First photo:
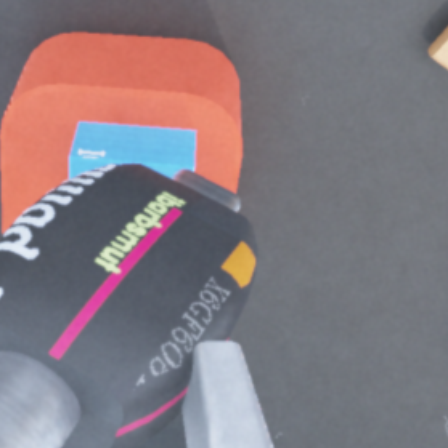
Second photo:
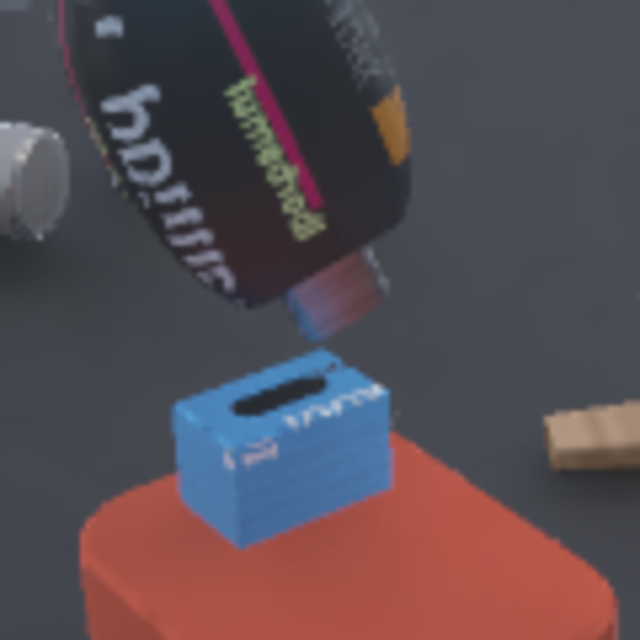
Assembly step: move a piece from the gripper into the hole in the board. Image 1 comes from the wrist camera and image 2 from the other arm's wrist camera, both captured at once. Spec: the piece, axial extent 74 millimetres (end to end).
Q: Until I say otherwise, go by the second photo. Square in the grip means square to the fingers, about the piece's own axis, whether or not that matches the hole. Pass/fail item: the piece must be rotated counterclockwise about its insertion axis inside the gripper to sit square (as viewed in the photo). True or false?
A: True
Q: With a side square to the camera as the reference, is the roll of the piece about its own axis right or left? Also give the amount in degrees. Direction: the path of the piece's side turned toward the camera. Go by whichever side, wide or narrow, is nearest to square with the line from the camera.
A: 8° right
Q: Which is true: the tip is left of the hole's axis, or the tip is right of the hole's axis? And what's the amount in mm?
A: 7 mm right
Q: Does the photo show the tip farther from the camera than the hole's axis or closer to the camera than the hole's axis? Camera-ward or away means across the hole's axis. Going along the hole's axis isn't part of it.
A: Farther
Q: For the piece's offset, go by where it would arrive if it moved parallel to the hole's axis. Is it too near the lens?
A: No
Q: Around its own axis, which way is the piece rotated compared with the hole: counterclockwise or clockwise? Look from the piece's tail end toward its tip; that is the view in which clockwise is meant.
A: Clockwise
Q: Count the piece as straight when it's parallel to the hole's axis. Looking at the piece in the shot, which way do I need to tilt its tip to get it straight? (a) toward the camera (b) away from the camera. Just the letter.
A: a
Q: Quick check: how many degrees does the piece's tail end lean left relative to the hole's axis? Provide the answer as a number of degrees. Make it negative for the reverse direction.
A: 19
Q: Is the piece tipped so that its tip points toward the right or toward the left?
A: Its tip points toward the right.
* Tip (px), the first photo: (208, 189)
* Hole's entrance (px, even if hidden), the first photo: (128, 195)
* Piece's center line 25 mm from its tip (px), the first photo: (133, 275)
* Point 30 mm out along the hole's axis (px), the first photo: (110, 318)
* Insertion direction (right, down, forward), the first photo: [0.16, -0.58, 0.80]
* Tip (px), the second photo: (346, 314)
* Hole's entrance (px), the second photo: (280, 395)
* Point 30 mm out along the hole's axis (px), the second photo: (262, 126)
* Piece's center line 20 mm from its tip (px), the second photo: (275, 171)
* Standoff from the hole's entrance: 4 mm
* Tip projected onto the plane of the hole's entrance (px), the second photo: (347, 345)
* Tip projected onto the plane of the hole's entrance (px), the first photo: (208, 176)
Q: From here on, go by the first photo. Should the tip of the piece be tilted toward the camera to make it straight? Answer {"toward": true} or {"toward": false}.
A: {"toward": true}
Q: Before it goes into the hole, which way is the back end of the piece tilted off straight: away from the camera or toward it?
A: The back end is tilted 2° toward the camera.
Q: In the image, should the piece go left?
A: Yes
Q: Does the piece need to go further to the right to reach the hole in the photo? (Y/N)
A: N
